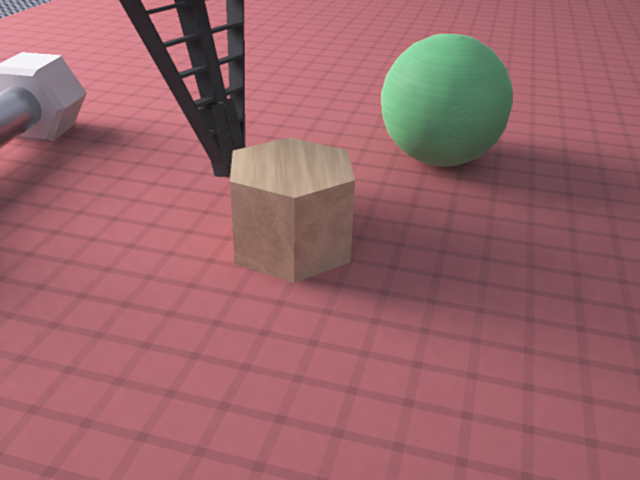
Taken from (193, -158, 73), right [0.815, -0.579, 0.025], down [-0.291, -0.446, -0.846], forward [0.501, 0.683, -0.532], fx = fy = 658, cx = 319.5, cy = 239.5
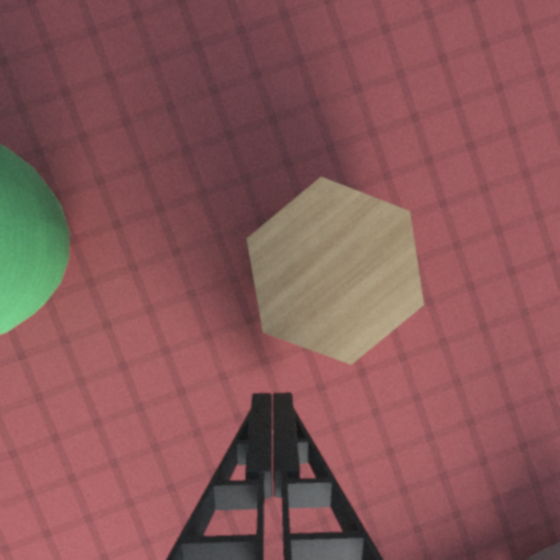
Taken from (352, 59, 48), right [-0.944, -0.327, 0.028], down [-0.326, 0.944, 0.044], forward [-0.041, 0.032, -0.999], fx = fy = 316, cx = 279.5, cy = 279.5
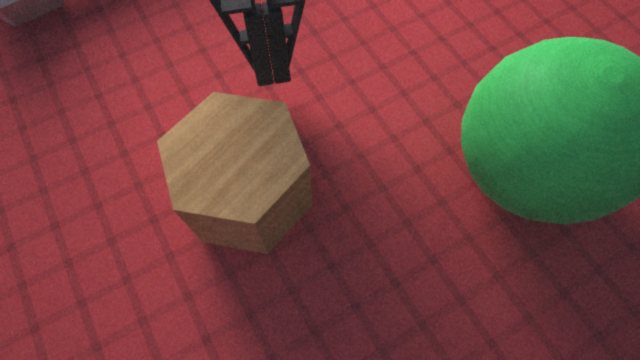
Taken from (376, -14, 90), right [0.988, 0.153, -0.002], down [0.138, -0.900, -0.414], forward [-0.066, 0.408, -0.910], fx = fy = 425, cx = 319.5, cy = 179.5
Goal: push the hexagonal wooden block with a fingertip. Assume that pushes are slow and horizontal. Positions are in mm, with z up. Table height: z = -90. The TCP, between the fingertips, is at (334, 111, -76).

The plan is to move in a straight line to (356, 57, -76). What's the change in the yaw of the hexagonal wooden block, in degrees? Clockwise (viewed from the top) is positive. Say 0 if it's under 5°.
39
